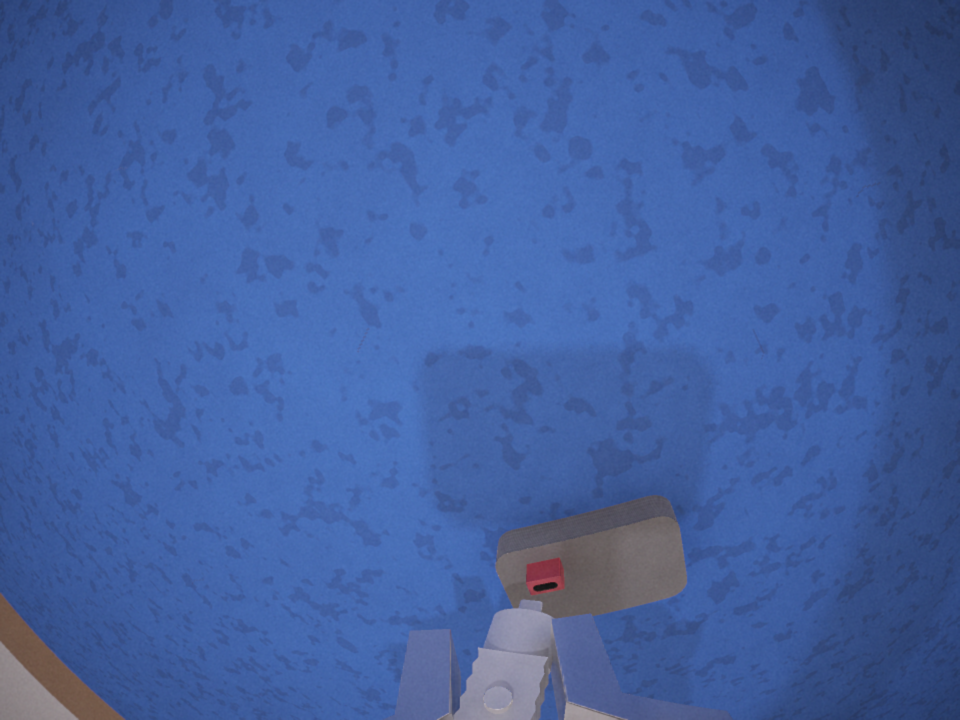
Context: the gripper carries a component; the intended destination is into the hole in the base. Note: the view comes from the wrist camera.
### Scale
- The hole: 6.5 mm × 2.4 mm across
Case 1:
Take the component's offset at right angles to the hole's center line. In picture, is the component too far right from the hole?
No
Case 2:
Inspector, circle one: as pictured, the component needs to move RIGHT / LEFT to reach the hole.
Right
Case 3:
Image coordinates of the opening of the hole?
(545, 586)
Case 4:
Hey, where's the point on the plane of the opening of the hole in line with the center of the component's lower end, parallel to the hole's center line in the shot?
(532, 579)
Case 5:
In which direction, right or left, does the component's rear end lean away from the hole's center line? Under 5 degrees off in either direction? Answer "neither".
left
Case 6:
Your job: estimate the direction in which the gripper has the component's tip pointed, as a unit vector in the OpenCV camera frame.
[0.27, -0.36, 0.89]
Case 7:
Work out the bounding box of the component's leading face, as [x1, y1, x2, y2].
[520, 599, 542, 605]
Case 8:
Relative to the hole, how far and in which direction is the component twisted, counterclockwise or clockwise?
It's twisted 14.3° clockwise.
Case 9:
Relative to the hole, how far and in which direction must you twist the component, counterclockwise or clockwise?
Twist it 14.3° counterclockwise.
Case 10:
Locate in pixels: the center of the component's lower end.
(531, 602)
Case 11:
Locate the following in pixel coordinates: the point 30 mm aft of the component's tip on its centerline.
(503, 701)
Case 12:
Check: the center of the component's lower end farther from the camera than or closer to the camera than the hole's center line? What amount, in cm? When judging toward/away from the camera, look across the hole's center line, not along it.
closer, 0.30 cm
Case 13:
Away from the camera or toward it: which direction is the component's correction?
Away from the camera.
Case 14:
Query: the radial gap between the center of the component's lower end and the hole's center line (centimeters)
0.45 cm
